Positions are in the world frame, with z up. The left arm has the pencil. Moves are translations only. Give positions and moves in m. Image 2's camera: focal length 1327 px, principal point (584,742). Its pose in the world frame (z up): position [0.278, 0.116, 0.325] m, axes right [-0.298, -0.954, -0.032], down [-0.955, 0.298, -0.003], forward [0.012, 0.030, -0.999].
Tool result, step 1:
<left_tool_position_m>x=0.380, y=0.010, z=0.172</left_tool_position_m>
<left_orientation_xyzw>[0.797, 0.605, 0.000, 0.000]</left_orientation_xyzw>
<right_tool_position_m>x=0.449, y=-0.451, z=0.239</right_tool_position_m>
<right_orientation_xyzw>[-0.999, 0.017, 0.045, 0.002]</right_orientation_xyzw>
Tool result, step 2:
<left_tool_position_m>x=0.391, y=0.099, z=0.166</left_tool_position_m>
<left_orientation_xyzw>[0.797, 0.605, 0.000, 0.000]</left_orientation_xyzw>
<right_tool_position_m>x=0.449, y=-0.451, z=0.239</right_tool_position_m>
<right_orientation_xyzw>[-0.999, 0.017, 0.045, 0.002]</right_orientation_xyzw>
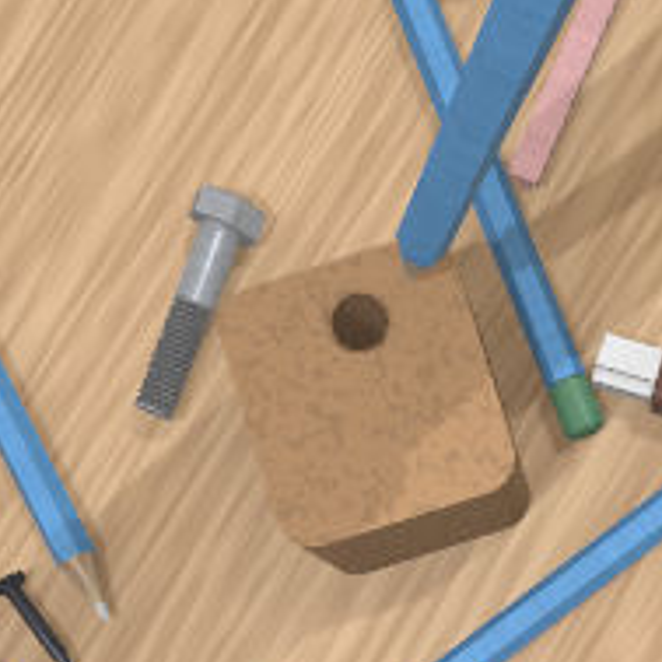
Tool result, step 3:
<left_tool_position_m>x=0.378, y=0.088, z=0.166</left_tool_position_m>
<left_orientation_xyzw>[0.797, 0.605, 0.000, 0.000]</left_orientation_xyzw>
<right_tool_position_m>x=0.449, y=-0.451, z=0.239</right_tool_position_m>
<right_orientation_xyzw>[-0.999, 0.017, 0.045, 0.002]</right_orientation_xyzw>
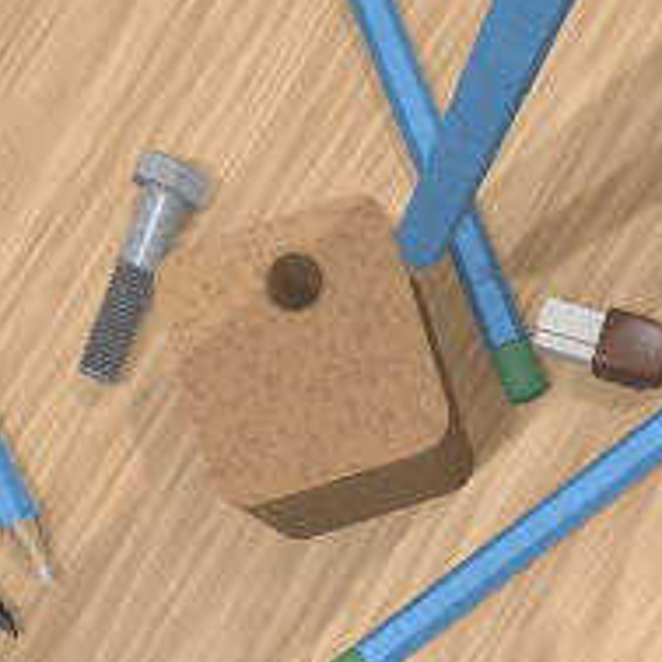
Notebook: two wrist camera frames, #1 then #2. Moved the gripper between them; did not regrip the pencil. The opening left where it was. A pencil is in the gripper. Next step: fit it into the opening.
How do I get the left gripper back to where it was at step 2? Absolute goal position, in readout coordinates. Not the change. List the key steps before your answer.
Now at x=0.378, y=0.088, z=0.166
Move by x=0.013, y=0.011, z=0.000
x: 0.378 + 0.013 = 0.391
y: 0.088 + 0.011 = 0.099
z: 0.166 + 0.000 = 0.166
Answer: x=0.391, y=0.099, z=0.166

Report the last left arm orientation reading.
[0.797, 0.605, 0.000, 0.000]

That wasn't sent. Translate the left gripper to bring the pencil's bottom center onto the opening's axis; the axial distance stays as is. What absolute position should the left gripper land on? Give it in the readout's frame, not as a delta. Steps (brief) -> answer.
Now at x=0.378, y=0.088, z=0.166
Move by x=0.009, y=0.023, z=0.000
x: 0.378 + 0.009 = 0.387
y: 0.088 + 0.023 = 0.111
z: 0.166 + 0.000 = 0.166
Answer: x=0.387, y=0.111, z=0.166
